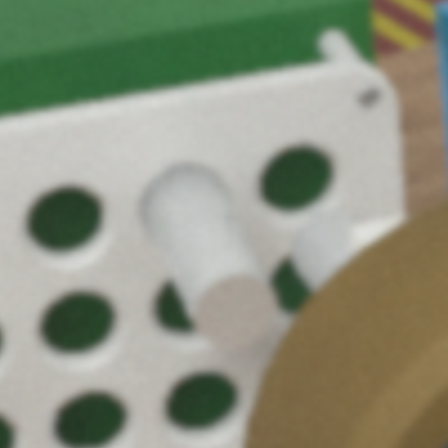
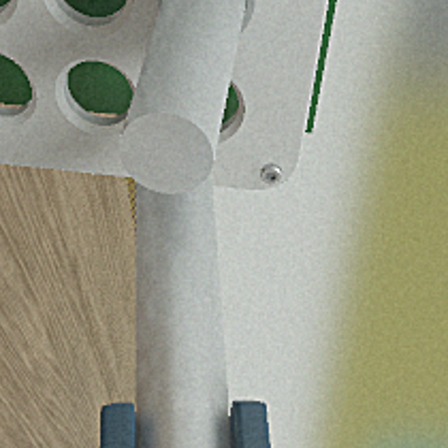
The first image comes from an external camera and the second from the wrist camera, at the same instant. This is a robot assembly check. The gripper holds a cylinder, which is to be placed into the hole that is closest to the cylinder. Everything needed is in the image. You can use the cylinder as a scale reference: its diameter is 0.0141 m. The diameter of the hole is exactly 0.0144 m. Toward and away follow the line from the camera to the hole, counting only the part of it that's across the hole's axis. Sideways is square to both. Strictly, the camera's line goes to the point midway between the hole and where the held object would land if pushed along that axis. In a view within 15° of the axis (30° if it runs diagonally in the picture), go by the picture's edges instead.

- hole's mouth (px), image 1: (299, 185)
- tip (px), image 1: (331, 247)
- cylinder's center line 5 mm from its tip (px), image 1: (338, 255)
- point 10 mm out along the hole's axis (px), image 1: (313, 209)
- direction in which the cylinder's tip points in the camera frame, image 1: [-0.14, -0.29, 0.95]
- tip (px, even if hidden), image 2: (174, 181)
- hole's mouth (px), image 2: (201, 108)
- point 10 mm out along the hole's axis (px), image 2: (193, 141)
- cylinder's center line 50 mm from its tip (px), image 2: (182, 409)
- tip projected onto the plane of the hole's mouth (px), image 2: (191, 107)
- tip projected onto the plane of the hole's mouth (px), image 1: (300, 195)
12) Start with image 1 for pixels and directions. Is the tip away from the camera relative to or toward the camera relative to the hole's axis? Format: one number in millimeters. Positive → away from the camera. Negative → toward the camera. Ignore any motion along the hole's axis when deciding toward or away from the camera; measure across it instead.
2
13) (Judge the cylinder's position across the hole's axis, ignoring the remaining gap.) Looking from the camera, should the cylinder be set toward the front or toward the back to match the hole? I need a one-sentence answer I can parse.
It should be set toward the front.
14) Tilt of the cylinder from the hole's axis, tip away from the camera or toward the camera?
away
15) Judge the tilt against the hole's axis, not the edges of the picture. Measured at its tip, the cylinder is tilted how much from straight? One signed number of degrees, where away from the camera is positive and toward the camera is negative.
+10°
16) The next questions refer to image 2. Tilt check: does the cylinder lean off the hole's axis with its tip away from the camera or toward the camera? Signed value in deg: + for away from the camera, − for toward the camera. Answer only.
2
